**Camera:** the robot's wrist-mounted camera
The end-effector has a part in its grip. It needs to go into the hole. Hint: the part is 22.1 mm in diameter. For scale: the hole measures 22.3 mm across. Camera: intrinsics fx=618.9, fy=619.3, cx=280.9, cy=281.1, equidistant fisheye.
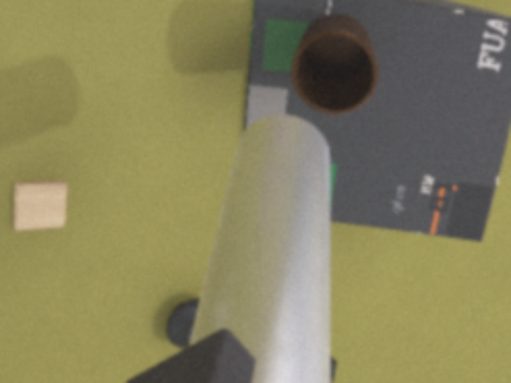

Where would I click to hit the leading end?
(282, 156)

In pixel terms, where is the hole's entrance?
(334, 73)

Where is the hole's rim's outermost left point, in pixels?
(295, 72)

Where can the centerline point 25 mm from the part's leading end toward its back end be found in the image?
(275, 218)

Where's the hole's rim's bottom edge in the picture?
(333, 110)

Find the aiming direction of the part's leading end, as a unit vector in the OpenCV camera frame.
[0.06, -0.66, 0.75]

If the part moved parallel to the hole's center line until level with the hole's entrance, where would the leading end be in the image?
(294, 112)

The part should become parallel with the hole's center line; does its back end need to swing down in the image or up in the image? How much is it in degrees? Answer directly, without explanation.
9.9° up

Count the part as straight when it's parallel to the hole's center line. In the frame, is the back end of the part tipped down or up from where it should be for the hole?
down

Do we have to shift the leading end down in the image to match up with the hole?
No

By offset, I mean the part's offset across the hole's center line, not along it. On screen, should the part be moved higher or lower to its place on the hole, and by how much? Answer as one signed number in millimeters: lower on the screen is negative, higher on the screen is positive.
+12 mm
